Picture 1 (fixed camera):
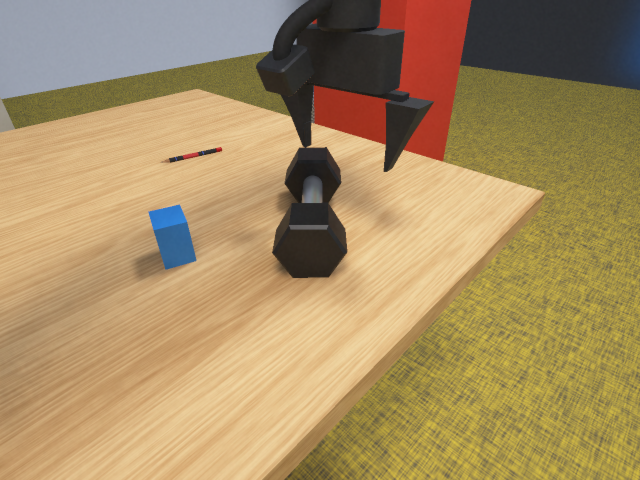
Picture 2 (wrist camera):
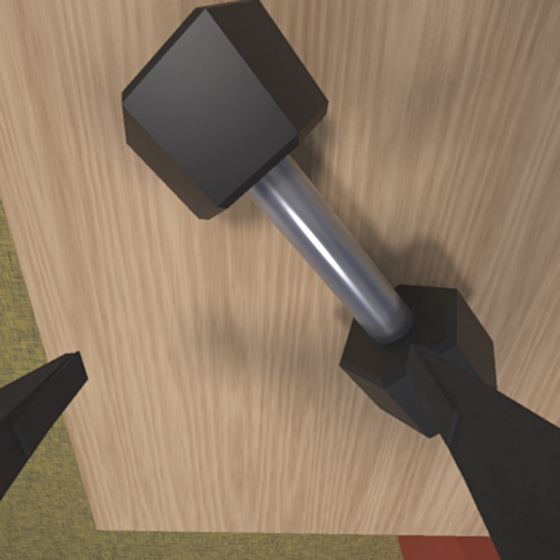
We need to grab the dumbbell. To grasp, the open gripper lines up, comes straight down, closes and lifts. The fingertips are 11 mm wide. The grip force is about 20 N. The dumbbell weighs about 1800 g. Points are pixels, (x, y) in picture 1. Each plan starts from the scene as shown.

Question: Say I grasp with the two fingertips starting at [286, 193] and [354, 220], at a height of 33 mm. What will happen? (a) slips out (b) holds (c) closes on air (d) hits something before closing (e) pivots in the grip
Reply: a

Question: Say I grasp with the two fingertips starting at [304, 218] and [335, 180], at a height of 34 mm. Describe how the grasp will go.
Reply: A finger hits the dumbbell on the way in.
